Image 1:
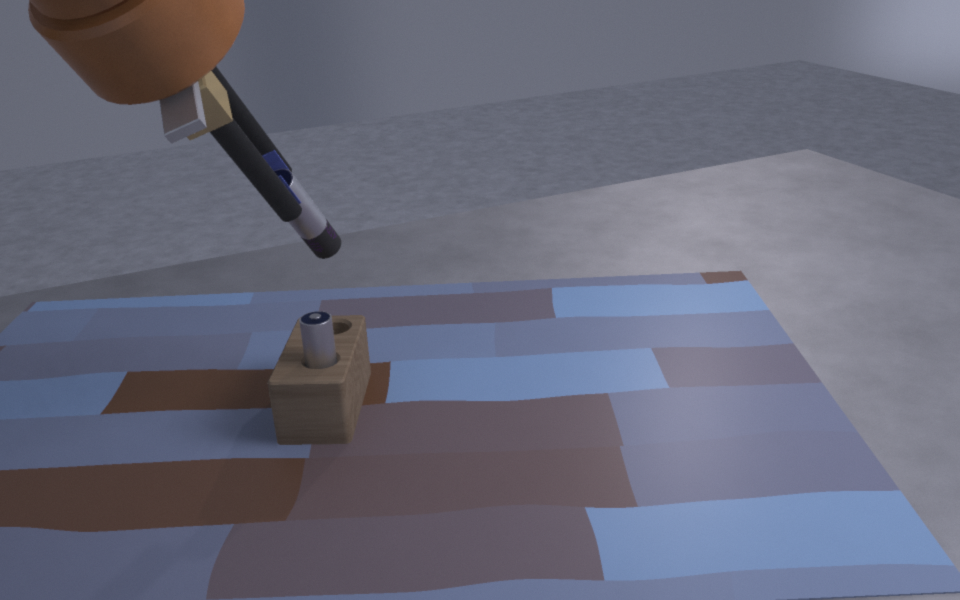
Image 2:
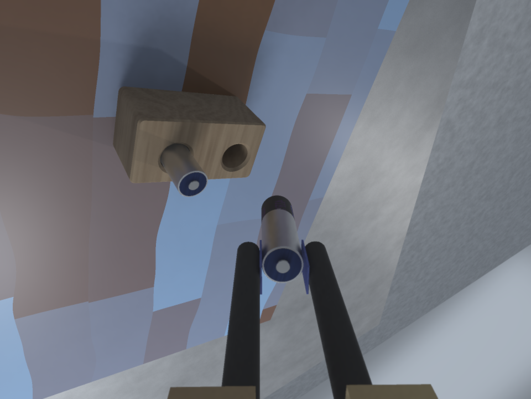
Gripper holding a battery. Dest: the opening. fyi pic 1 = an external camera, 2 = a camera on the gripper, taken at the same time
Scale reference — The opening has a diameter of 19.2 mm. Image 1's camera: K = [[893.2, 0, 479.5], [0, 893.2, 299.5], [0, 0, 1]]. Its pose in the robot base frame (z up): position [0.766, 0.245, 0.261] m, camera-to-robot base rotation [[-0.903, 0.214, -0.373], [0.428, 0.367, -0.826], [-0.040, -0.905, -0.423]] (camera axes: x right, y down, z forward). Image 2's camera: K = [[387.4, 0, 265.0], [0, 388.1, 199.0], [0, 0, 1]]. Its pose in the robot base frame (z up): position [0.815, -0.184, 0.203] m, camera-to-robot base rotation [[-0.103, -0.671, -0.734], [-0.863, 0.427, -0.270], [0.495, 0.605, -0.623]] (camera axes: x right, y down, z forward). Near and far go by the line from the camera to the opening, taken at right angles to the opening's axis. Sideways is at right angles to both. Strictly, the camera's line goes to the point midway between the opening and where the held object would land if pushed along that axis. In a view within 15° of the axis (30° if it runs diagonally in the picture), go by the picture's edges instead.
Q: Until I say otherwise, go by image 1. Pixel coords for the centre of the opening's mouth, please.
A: [333, 326]
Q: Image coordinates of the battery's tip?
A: [327, 246]
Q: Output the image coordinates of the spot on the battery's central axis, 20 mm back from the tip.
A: [313, 227]
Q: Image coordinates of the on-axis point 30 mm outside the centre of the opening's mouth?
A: [328, 282]
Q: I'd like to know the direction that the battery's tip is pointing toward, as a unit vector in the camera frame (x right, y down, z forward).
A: [0.27, 0.49, 0.83]
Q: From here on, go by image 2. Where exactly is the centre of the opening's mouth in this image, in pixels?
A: [236, 157]
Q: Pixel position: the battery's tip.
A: [276, 209]
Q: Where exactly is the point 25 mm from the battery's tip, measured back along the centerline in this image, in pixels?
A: [278, 227]
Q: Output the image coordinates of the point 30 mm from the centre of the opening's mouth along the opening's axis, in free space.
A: [257, 183]
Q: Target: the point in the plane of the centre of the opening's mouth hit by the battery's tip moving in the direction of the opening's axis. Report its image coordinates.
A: [236, 160]
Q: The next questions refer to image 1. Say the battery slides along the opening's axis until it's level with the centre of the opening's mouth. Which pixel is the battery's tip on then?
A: [337, 326]
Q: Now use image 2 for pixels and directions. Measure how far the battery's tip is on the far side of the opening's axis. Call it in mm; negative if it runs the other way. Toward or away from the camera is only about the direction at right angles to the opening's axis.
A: 1.8
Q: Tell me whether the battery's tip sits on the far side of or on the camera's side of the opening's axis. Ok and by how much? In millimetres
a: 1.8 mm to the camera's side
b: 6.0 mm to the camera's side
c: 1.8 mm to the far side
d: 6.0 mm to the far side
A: c
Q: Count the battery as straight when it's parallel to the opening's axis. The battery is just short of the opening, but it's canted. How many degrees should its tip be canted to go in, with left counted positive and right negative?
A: +12°
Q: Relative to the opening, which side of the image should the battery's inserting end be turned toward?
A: Left
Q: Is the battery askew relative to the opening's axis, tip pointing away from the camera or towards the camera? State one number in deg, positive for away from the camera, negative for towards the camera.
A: 35
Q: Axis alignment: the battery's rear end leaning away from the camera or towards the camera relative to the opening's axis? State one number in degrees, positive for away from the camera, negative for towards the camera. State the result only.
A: -35
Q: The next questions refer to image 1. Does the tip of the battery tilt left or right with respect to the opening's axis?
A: right
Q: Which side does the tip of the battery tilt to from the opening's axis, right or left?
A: right
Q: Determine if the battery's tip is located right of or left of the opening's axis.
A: right
